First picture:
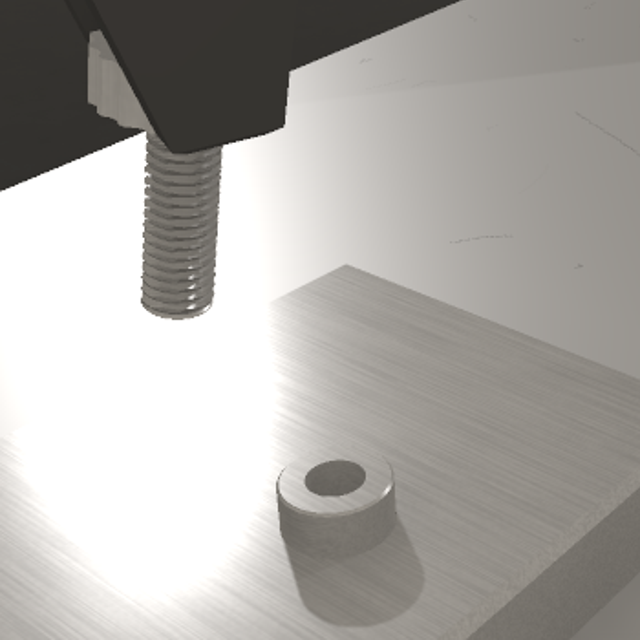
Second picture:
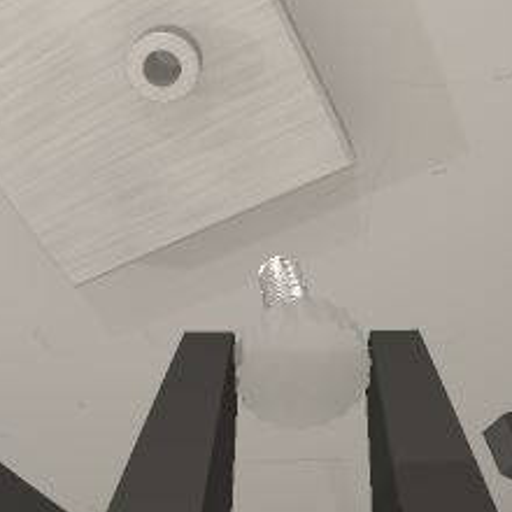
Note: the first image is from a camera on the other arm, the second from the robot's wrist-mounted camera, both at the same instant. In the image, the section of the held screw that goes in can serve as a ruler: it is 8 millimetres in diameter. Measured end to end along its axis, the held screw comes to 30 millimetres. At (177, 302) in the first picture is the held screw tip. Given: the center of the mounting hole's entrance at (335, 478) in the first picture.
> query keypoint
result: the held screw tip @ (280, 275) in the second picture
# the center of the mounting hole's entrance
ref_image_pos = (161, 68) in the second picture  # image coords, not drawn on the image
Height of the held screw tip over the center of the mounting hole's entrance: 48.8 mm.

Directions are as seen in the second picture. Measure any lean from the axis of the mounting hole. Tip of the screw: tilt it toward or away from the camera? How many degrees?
Toward, 8.5°
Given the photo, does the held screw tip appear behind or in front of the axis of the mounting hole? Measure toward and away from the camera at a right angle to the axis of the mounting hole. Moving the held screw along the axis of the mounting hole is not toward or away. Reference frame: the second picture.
behind
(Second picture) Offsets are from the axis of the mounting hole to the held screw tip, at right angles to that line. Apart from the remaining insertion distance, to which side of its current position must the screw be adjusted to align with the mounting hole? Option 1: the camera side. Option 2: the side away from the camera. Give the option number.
1
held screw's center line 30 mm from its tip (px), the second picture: (304, 376)
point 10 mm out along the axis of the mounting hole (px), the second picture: (155, 82)
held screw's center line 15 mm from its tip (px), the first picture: (182, 181)
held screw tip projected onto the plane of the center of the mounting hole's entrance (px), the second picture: (275, 158)
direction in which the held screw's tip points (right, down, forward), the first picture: [-0.17, 0.89, 0.42]
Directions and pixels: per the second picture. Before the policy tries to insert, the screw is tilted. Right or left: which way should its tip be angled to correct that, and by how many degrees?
Right, 3.4 degrees
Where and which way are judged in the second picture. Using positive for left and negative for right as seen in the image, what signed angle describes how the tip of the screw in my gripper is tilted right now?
3.4°
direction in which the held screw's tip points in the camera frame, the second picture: [-0.11, -0.41, 0.91]
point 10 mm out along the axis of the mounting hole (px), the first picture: (330, 422)
